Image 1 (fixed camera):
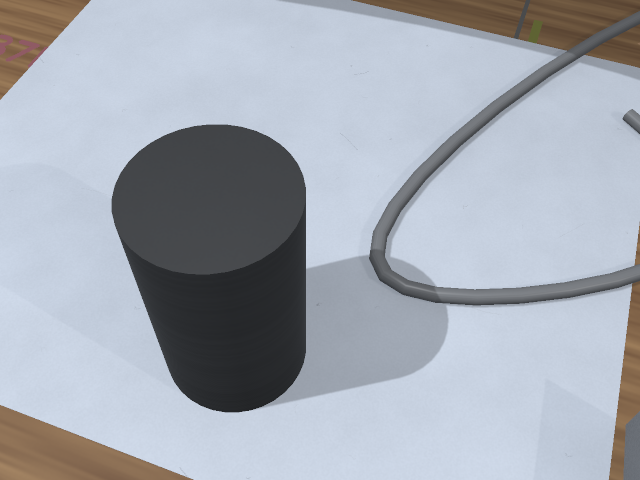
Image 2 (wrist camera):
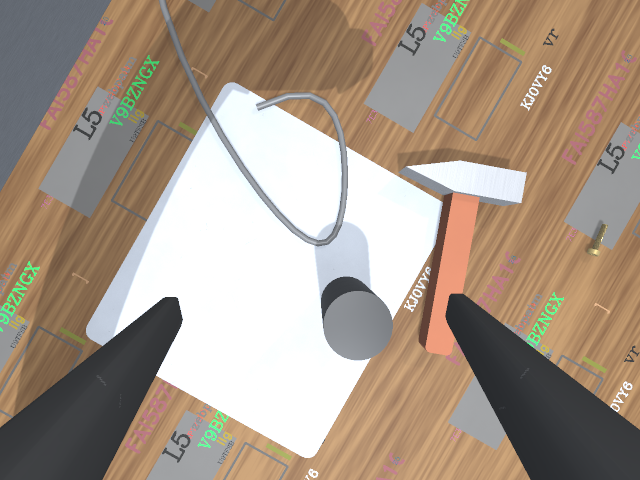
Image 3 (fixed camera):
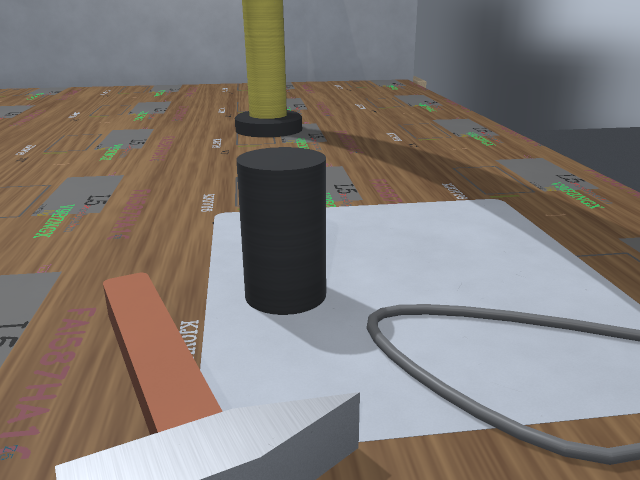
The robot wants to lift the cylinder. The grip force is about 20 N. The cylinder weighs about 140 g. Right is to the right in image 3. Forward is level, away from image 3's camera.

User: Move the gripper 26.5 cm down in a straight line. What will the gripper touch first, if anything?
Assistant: The cylinder
